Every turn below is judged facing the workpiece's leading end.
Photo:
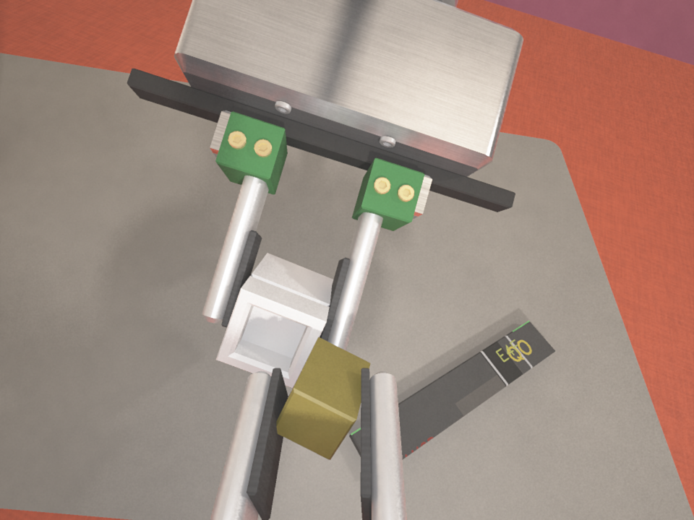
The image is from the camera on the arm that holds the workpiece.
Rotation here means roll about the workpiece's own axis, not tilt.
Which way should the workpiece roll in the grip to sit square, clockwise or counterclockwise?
clockwise
